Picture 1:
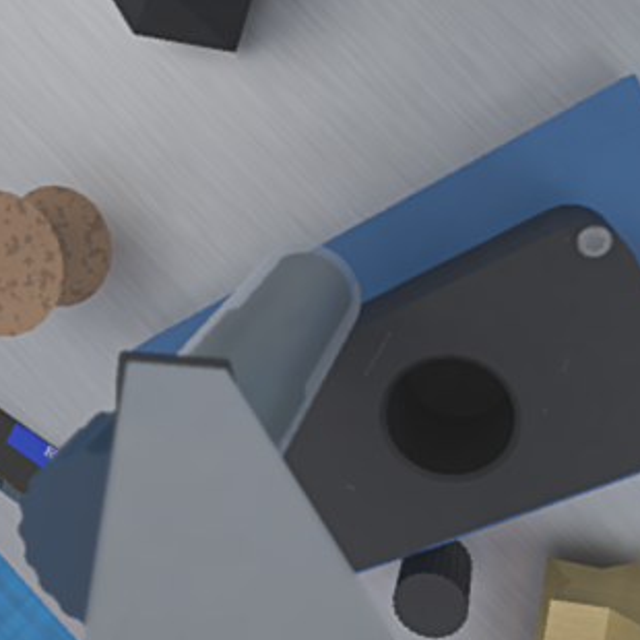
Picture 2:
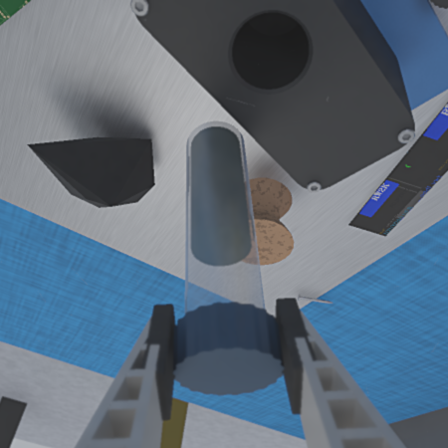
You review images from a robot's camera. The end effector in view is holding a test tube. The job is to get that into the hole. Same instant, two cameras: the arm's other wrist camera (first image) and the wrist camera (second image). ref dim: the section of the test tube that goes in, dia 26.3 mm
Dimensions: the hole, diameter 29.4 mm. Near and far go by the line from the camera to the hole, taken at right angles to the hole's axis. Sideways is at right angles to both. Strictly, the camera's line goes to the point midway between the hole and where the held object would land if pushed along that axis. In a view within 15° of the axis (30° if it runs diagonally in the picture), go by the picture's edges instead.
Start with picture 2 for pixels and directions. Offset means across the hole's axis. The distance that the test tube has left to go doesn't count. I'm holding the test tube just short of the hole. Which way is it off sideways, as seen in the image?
Left.
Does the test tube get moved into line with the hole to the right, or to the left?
right
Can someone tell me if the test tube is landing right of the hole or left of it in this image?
It's landing left of it.
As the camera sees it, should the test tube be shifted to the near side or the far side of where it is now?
the near side
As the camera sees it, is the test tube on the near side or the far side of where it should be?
the far side
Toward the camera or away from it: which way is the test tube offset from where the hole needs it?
Away
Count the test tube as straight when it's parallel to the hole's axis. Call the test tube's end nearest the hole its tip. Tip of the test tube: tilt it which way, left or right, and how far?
9° to the right
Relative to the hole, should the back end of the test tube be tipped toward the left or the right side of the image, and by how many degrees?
Toward the left side, 9 degrees
